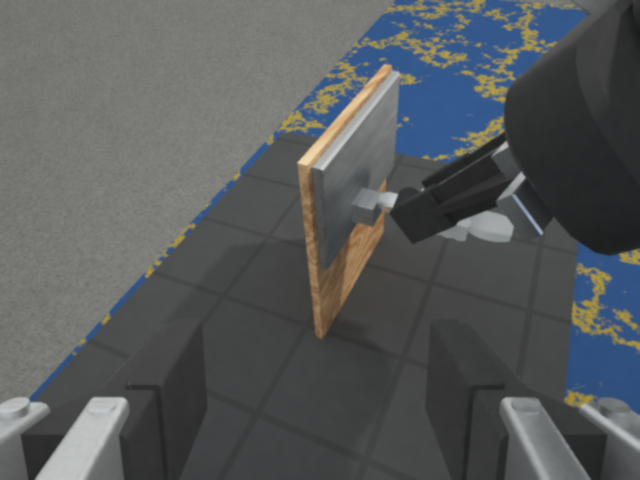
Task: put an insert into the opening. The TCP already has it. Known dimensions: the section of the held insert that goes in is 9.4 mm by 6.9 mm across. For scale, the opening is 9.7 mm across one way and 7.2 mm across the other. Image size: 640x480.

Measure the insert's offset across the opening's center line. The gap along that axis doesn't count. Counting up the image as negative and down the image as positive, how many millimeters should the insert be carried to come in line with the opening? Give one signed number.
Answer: +5.1 mm

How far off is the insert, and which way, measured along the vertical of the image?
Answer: 5.1 mm toward the top

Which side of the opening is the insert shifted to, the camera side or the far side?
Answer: The camera side, 3.8 mm.

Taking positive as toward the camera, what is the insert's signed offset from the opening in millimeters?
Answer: +3.8 mm
